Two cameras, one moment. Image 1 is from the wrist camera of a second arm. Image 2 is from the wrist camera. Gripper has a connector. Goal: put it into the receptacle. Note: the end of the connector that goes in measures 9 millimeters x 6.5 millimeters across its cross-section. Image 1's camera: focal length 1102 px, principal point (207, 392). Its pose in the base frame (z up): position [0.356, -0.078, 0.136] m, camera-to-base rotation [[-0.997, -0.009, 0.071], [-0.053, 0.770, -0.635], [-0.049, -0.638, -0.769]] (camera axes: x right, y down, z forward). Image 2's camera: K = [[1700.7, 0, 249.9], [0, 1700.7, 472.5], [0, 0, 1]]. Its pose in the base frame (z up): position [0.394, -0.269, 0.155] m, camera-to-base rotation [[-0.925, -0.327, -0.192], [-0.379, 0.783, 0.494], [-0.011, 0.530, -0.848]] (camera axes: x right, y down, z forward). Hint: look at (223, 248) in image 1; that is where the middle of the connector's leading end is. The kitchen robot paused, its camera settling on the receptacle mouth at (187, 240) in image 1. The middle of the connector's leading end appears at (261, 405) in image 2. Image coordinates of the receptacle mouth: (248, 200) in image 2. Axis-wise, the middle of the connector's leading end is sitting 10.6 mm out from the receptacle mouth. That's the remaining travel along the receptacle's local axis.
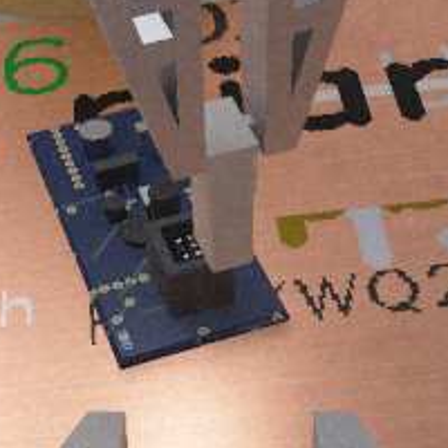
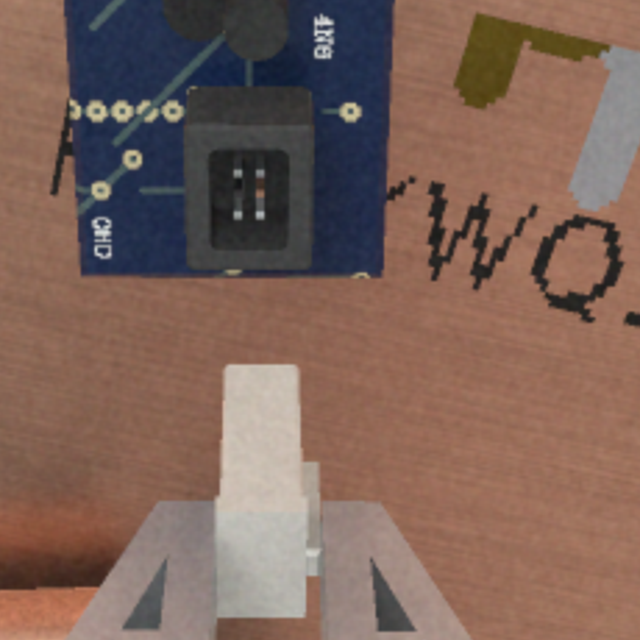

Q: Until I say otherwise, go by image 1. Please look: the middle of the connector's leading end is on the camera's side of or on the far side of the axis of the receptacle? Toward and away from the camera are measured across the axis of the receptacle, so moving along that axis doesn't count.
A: camera's side

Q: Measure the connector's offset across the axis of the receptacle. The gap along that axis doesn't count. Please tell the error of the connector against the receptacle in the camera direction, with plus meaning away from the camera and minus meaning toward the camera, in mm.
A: -14.0 mm

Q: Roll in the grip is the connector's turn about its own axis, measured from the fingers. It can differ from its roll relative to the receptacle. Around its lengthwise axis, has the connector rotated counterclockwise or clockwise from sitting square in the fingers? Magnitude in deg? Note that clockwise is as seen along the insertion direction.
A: 0.0 deg

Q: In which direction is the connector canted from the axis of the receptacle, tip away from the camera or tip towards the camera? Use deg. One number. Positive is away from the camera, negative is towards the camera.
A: 2.8

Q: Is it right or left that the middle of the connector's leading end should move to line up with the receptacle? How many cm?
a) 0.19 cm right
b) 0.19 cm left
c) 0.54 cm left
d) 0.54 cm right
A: c

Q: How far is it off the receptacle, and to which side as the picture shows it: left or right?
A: 5.4 mm to the right
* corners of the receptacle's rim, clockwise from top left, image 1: (157, 227), (198, 216), (218, 253), (176, 264)
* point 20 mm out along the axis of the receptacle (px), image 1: (179, 141)
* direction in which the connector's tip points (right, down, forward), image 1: [0.03, 0.60, 0.80]
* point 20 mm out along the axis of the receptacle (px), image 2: (245, 300)
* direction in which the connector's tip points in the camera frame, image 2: [0.01, -0.57, 0.82]
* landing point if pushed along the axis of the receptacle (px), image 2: (262, 349)
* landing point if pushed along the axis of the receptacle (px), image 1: (225, 298)
